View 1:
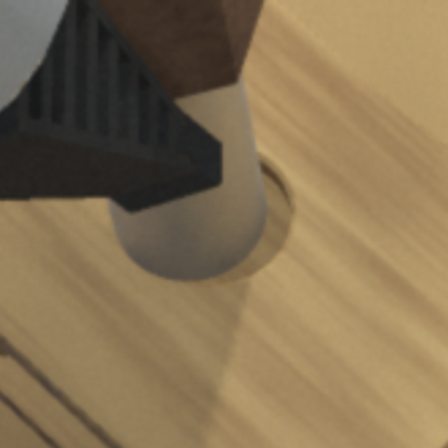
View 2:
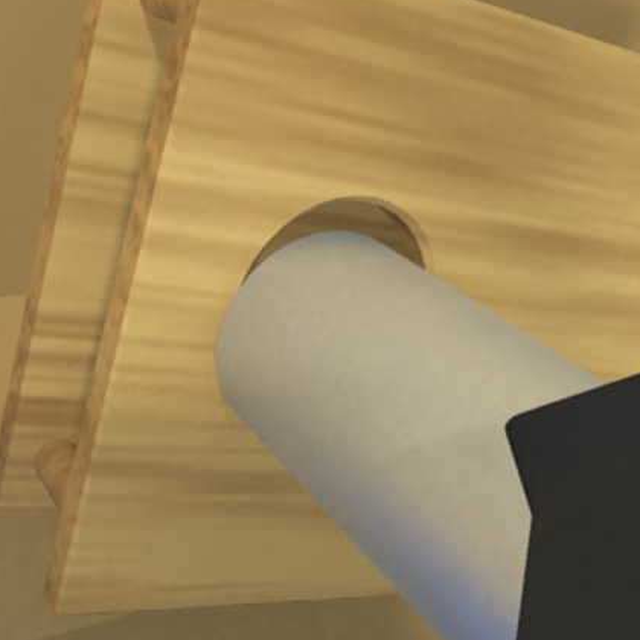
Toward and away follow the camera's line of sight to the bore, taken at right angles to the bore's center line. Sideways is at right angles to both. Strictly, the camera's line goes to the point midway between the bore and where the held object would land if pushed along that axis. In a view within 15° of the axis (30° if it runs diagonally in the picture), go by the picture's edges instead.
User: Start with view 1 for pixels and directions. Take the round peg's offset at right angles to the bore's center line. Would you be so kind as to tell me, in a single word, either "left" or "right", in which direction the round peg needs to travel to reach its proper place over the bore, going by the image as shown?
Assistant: right
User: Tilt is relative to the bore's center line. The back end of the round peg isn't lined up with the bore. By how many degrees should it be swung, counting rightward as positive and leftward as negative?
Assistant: +2°
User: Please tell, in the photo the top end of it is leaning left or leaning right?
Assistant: left
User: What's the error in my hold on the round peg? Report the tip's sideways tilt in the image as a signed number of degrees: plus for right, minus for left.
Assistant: 2°
